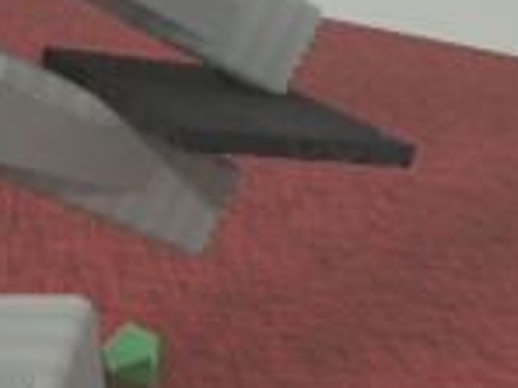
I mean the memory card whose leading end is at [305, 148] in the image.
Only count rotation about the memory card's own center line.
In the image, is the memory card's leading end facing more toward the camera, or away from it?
Toward
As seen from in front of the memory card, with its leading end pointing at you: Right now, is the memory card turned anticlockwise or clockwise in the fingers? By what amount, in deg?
Anticlockwise, 18°
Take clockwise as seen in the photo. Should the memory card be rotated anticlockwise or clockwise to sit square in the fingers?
Clockwise
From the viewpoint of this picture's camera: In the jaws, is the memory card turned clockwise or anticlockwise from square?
Anticlockwise
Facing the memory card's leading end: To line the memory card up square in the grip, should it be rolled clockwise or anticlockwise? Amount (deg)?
Clockwise, 18°
